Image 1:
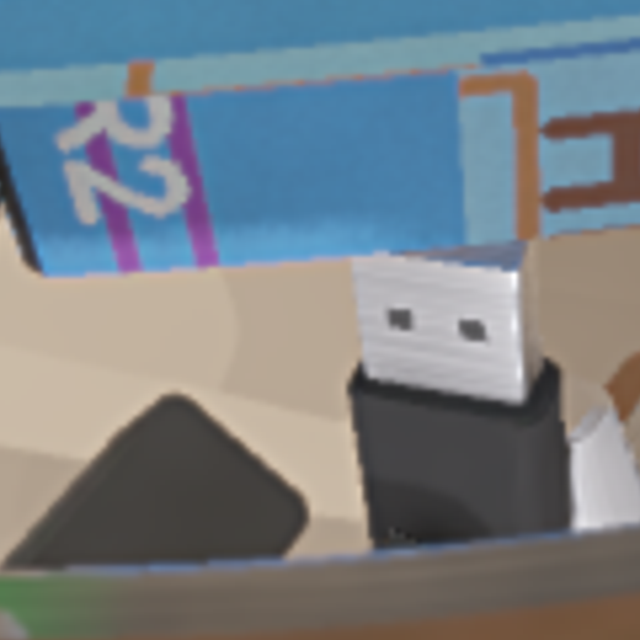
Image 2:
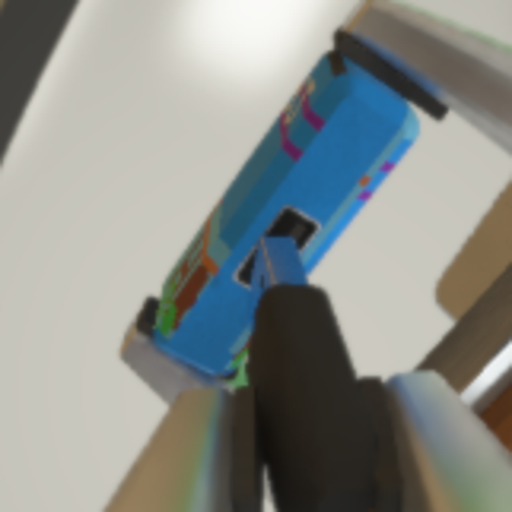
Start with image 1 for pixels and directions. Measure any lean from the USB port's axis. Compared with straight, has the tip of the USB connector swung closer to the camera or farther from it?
farther
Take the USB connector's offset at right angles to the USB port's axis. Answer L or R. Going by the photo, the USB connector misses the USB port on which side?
R
